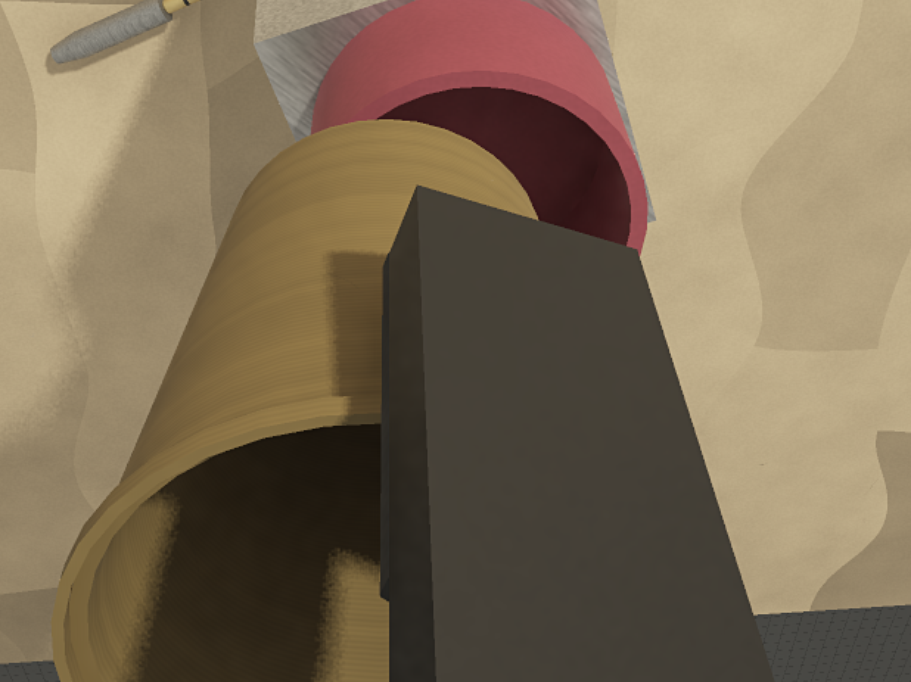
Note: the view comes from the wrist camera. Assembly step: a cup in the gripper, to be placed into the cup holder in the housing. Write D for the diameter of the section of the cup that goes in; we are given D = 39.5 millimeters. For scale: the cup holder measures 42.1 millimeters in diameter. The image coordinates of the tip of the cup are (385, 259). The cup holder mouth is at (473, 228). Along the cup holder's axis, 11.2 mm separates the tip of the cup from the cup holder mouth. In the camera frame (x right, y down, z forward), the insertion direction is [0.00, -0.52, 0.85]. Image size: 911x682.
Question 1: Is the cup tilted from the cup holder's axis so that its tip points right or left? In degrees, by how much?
0.0°

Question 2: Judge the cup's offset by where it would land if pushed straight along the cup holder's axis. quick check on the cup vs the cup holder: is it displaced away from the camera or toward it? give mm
toward the camera, 3.2 mm

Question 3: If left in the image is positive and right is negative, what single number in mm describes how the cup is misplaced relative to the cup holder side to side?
+11.7 mm

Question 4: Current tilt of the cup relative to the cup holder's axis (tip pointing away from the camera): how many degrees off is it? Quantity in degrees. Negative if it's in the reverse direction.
0.0
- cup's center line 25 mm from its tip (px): (384, 387)
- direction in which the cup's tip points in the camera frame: [0.00, -0.52, 0.85]
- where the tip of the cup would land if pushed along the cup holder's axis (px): (385, 212)
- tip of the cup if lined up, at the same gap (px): (479, 275)
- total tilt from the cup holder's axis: 0.0°
